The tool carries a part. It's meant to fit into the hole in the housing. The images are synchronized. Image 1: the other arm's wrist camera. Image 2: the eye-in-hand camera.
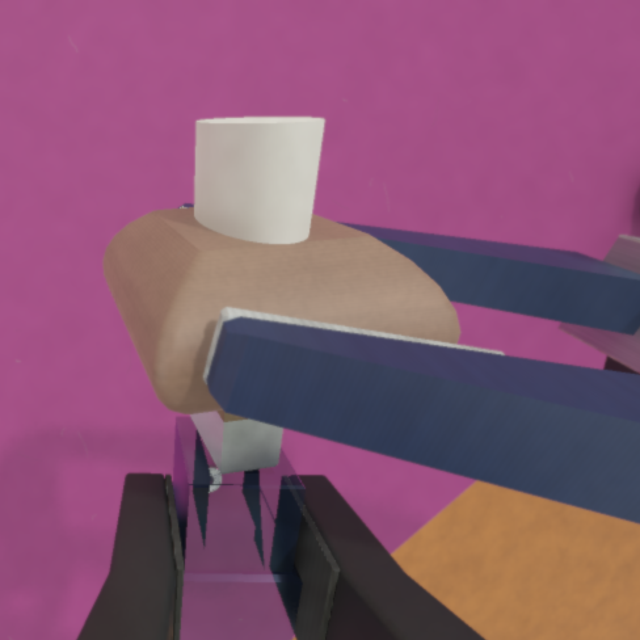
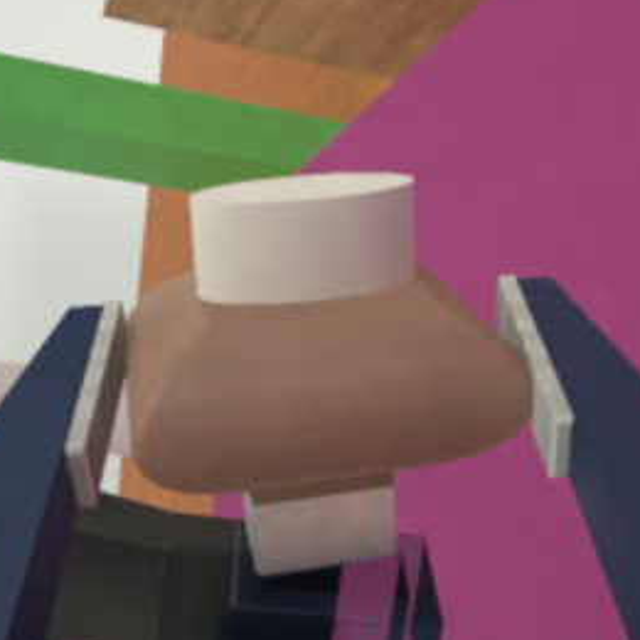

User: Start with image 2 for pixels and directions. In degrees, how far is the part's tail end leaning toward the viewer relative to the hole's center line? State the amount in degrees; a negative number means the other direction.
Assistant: -1.8
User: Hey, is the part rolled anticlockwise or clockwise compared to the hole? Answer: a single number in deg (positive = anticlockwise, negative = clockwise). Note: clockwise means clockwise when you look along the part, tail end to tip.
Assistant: 10.0
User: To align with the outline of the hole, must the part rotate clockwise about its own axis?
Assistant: Yes
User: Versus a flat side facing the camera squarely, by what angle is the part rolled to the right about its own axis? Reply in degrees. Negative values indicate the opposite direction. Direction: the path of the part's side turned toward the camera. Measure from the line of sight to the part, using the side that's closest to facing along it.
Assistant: 10.4
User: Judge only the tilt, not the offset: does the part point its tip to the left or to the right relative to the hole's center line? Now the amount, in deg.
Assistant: 8.7° right
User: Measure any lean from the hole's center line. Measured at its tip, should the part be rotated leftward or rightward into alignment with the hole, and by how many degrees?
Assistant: Leftward, 8.7°
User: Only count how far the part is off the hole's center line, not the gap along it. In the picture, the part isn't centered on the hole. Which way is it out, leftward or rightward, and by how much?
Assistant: Leftward, 2.5 mm
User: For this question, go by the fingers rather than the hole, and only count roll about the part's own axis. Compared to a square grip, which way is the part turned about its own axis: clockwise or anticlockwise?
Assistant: Anticlockwise
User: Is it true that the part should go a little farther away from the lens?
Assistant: No
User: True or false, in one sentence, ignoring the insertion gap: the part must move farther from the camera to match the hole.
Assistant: False, it must not move farther from the camera.
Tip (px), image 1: (229, 439)
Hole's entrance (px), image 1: (231, 446)
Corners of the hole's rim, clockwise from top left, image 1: (196, 423), (249, 423), (274, 473), (210, 473)
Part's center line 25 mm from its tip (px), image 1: (239, 308)
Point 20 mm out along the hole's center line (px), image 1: (241, 342)
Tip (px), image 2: (319, 546)
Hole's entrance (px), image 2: (335, 568)
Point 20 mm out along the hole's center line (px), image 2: (352, 440)
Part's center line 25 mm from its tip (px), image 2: (312, 378)
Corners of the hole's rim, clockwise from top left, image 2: (264, 538), (401, 549), (410, 599), (262, 588)
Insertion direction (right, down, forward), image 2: [-0.11, 0.94, 0.32]
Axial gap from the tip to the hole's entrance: 2.5 mm
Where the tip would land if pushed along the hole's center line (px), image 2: (317, 561)
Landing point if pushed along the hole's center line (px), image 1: (228, 452)
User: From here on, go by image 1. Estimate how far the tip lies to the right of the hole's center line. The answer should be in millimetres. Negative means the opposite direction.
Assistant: -0.5
